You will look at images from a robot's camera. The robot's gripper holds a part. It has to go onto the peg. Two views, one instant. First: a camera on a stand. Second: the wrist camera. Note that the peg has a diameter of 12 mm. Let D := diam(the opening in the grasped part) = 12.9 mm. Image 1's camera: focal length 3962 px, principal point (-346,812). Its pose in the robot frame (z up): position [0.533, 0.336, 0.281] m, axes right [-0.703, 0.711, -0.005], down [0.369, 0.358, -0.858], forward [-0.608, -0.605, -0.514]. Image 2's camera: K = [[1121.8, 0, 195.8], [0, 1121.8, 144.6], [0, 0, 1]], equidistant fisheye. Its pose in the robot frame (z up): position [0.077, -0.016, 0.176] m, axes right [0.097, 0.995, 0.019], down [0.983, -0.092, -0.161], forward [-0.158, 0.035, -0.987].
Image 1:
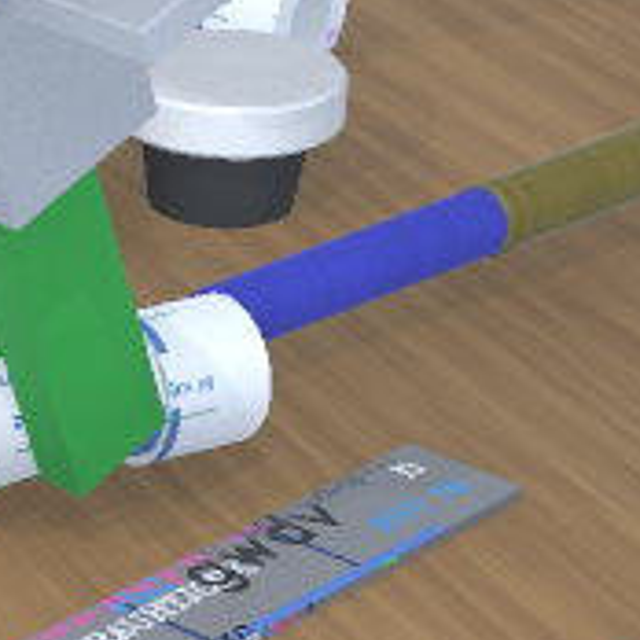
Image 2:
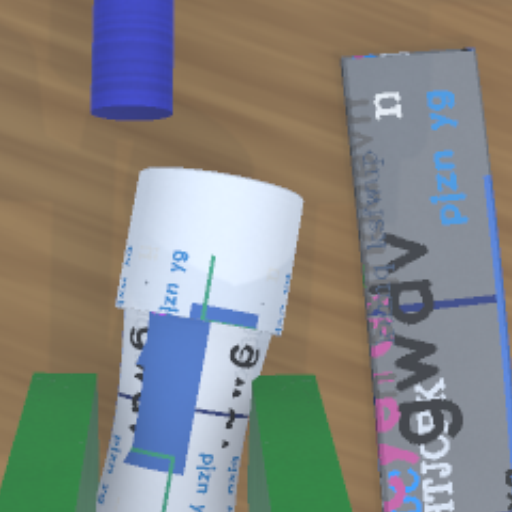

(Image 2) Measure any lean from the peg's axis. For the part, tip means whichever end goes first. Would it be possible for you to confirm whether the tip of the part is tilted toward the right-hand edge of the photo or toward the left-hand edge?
It is tilted toward the right-hand edge.
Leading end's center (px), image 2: (221,186)
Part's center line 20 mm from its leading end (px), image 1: (123,391)
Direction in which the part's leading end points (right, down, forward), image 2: [0.17, -0.97, 0.18]
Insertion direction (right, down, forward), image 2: [0.01, -0.99, 0.16]
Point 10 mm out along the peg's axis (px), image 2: (130,181)
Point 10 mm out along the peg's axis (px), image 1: (168,339)
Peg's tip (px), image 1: (211,323)
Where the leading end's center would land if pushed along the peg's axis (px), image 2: (222,114)
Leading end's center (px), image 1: (225,366)
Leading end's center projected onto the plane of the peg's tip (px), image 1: (271,349)
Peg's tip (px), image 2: (131,113)
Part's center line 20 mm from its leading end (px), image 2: (197,323)
